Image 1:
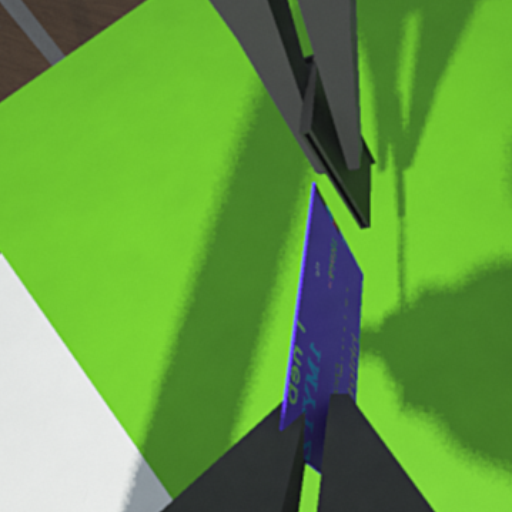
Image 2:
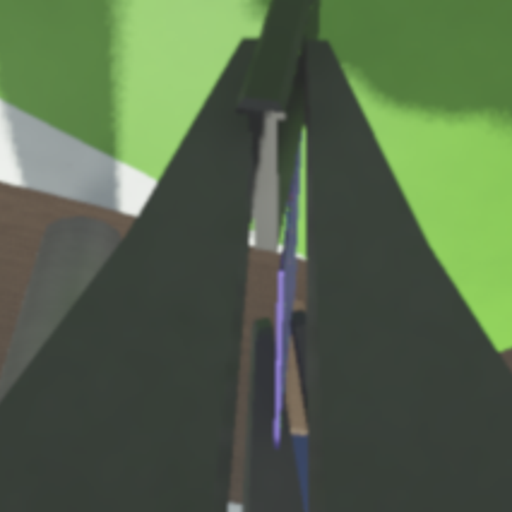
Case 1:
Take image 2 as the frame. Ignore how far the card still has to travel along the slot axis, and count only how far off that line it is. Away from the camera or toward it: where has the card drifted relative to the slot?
Away from it
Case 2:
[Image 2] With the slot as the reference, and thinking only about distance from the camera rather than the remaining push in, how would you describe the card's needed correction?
Closer to the camera
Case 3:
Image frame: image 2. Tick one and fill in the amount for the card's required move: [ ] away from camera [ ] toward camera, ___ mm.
Toward camera, 5 mm
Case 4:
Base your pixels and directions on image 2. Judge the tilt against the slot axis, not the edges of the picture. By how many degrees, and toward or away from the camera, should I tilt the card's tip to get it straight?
3 degrees, toward the camera.
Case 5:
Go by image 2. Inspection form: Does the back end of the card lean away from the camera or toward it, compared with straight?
The back end leans 3° toward the camera.
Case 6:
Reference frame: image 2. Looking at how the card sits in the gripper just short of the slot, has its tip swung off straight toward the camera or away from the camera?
Its tip has swung 3° away from the camera.
